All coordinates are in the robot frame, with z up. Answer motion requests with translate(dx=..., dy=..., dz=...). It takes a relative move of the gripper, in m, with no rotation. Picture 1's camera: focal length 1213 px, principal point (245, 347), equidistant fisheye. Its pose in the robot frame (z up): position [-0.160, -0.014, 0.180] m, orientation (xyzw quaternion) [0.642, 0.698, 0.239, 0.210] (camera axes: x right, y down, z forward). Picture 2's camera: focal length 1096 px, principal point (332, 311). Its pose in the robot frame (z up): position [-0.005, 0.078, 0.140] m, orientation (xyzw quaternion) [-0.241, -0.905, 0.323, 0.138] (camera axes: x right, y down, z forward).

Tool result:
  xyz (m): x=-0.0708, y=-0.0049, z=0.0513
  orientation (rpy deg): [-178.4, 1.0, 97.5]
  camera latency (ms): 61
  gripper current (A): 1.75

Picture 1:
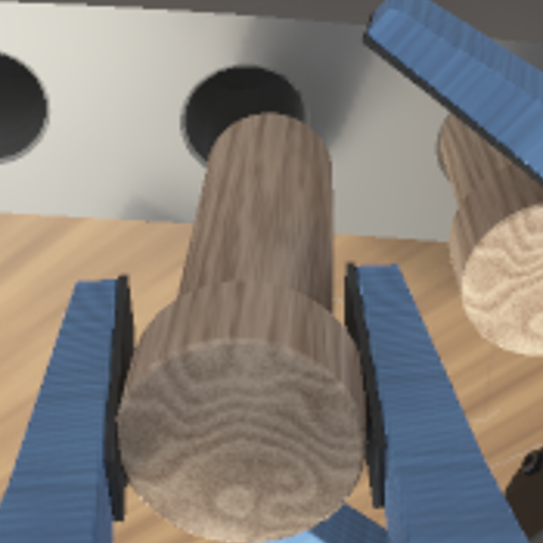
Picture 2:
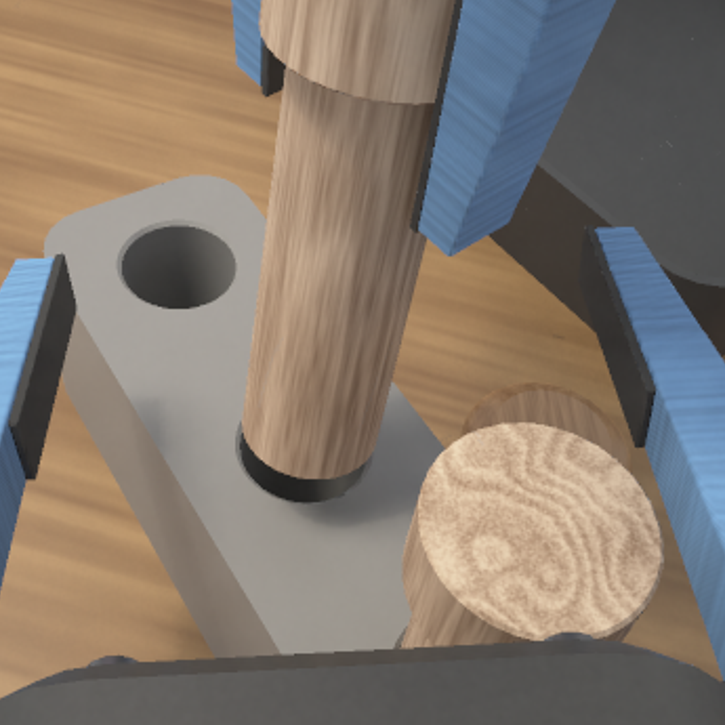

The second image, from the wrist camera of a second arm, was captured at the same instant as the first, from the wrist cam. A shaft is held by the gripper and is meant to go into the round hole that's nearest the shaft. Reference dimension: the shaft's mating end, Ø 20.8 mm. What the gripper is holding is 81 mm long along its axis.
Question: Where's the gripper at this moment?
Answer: x=-0.0708, y=-0.0049, z=0.0513
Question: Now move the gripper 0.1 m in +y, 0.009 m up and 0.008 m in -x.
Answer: translate(dx=-0.0080, dy=0.1000, dz=0.0090)
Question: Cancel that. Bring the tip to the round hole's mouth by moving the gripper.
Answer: translate(dx=-0.0028, dy=-0.0043, dz=-0.0103)
